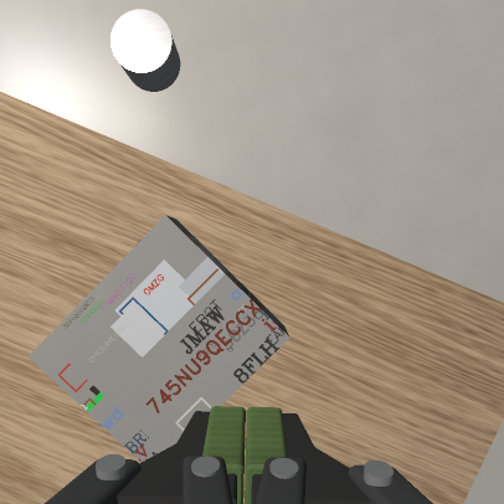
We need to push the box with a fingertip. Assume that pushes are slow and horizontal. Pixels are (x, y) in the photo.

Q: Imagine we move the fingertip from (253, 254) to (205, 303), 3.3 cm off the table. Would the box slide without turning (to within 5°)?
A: Yes.
